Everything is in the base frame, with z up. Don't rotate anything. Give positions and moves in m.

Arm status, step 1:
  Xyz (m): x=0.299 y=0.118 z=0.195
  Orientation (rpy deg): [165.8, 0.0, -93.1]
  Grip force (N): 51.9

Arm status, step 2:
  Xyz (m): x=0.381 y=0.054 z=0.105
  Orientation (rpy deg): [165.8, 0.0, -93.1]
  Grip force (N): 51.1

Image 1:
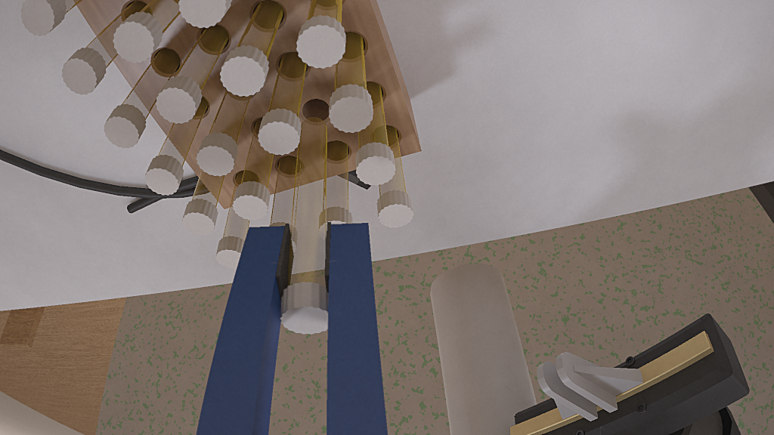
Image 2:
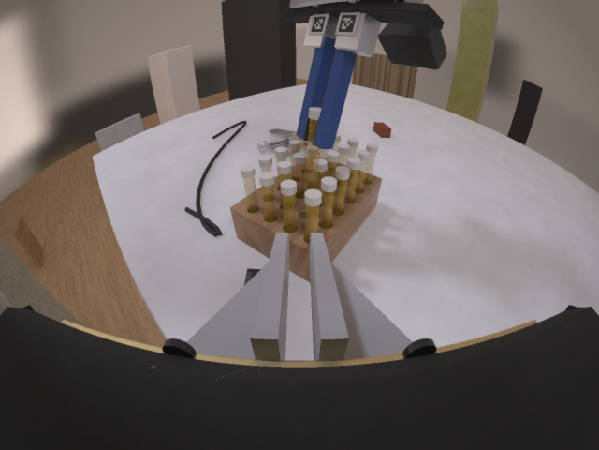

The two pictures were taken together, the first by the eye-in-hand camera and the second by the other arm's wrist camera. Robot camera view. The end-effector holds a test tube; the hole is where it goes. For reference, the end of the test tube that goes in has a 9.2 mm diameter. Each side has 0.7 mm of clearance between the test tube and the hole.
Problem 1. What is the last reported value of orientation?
[165.8, 0.0, -93.1]

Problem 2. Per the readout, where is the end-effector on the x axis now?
0.381 m

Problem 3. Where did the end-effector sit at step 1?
x=0.299 y=0.118 z=0.195
